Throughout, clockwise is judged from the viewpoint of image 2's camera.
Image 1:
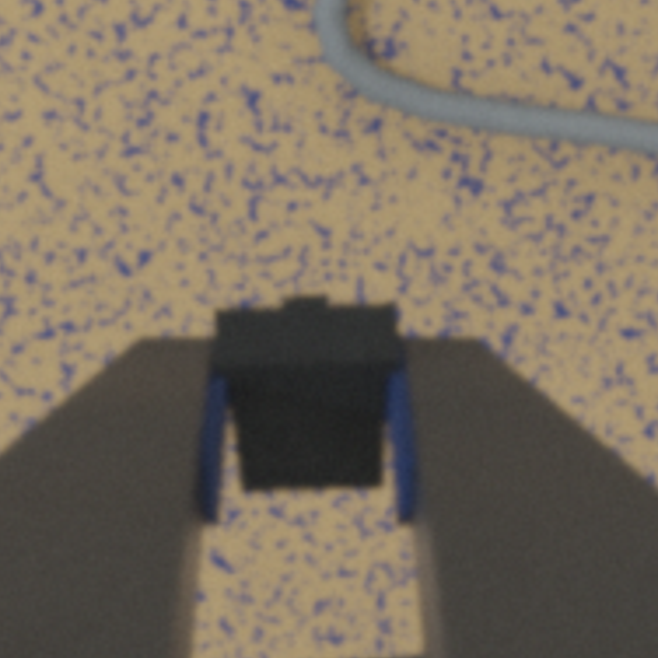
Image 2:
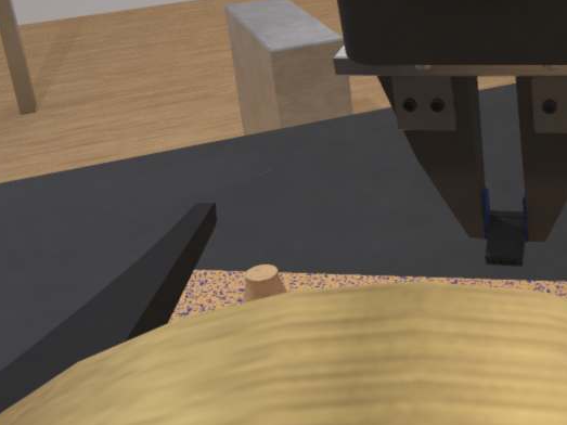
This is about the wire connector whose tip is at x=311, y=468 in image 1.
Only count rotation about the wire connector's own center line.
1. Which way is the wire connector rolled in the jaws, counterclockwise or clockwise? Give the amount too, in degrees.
Clockwise, 1°
